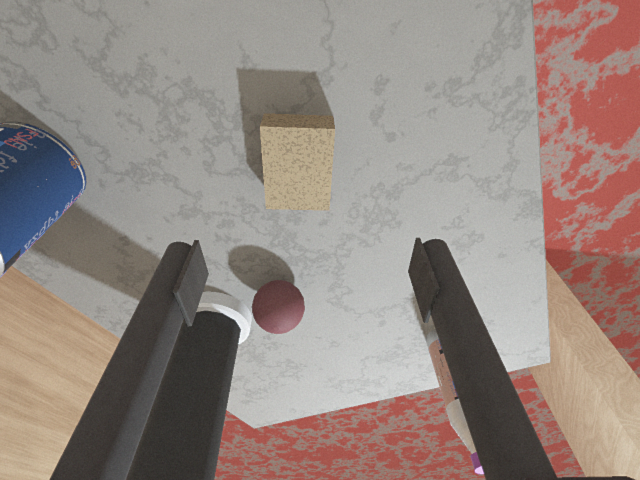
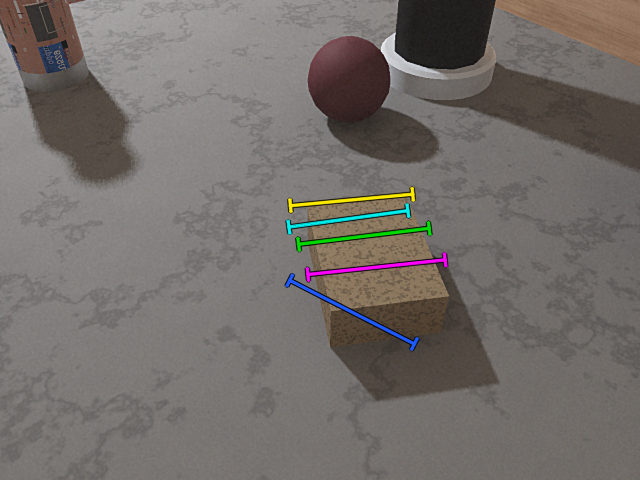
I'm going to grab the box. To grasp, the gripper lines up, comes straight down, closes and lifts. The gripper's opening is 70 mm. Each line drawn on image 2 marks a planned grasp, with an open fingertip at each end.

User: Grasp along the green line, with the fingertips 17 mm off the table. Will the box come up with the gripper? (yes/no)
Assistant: yes
